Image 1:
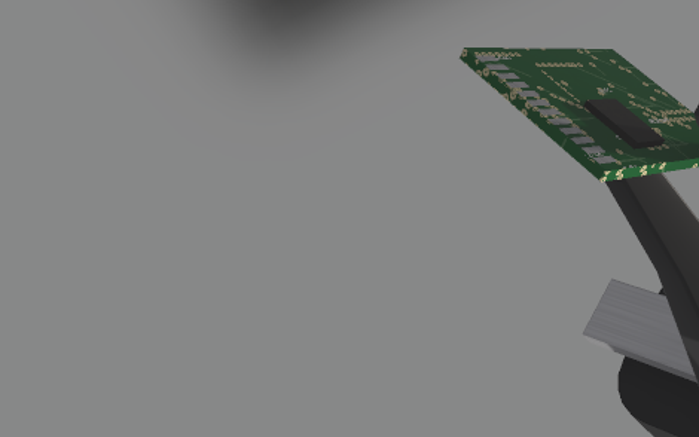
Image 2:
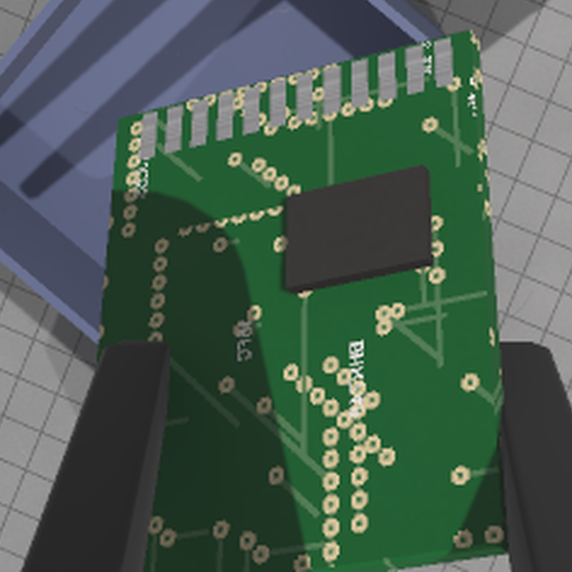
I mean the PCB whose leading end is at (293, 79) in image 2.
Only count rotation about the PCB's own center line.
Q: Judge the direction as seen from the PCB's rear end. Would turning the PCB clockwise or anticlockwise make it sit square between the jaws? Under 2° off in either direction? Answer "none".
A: clockwise
